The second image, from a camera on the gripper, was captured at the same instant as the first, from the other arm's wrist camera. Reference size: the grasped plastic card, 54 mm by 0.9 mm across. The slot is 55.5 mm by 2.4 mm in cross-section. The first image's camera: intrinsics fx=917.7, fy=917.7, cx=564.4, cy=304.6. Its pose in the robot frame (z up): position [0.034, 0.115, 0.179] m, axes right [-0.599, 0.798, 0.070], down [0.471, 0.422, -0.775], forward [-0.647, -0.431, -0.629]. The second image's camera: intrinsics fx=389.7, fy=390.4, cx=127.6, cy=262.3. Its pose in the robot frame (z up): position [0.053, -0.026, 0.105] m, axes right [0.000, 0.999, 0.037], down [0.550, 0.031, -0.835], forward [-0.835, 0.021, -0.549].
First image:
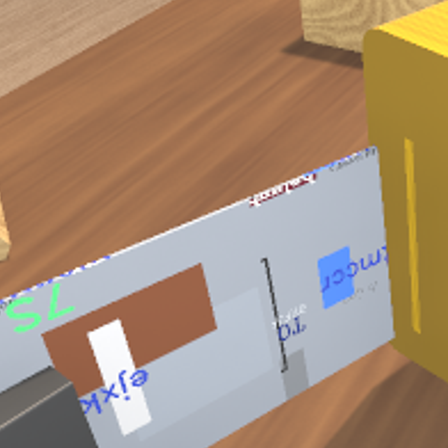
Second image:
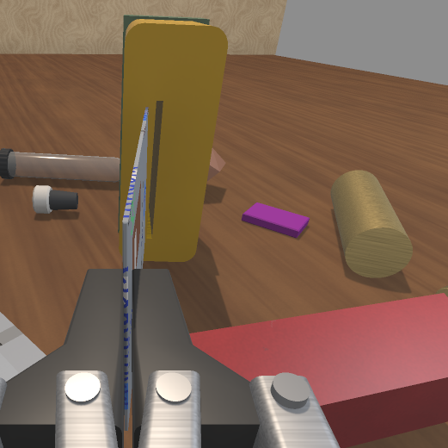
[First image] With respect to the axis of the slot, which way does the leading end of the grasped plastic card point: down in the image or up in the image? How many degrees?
down, 3°
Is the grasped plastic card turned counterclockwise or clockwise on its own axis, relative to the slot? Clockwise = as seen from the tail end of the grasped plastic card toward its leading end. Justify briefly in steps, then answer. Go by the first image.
Across its leading end, its midline runs from (377, 151) to (393, 332)
Matched to the slot, that would run from (379, 153) to (390, 330)
So it's rolled about 2° counterclockwise
Answer: counterclockwise
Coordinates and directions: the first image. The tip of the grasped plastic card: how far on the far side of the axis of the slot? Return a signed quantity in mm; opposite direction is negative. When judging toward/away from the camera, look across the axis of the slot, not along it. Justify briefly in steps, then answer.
The first image: leading end at (385, 248), slot at (412, 243)
The second image: leading end at (145, 182), slot at (154, 176)
Let g be the gap along the axis, d the offset away from the first image's camera, and s the offset downward in the first image
s ≈ -2.2 mm
In the first image it looks 6.1 mm out along the axis: 0.82 g + 0.57 d = 6.1
In the second image it looks -3.7 mm across the axis (right is positive): -0.85 d + 0.53 s = -3.7
Solving: g = 5.4 mm, d = 3.0 mm
Answer: 3.0
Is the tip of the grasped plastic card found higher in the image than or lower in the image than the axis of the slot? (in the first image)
higher
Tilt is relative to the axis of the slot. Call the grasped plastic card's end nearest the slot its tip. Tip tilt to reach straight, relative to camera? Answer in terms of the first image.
3° away from the camera.
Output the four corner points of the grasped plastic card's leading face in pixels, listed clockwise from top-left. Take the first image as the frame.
(375, 150), (378, 152), (394, 333), (392, 331)
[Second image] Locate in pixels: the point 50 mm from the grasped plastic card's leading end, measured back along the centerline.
(137, 251)
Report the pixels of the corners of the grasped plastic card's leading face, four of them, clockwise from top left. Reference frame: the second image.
(145, 111), (148, 111), (144, 241), (142, 241)
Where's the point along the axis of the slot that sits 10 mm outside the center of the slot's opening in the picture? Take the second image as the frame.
(155, 186)
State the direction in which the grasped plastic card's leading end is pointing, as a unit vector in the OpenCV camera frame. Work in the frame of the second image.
[0.08, -0.54, 0.84]
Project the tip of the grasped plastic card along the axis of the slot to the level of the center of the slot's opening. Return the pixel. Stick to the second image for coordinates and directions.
(144, 177)
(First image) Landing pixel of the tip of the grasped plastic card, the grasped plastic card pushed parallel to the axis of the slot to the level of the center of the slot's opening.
(402, 238)
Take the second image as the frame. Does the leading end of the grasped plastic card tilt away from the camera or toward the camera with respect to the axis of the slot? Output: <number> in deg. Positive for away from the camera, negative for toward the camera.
1
